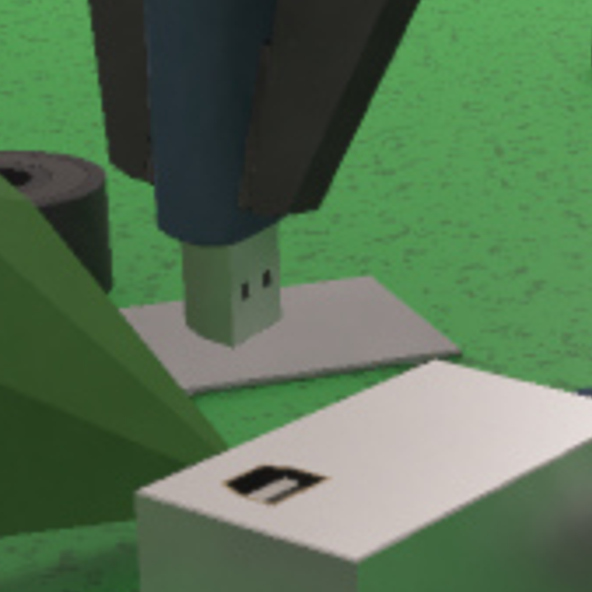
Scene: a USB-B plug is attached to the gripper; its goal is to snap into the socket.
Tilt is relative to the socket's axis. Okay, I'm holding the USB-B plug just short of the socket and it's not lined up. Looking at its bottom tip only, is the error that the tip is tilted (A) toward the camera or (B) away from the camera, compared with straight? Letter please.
B
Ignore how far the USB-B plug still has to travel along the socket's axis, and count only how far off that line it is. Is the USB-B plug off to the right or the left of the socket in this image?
The left
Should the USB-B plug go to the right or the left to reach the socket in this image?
The right
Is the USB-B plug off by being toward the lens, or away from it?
Away from the lens, 3.9 mm.
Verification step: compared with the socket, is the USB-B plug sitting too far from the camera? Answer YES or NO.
YES
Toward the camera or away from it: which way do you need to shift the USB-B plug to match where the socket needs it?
Toward
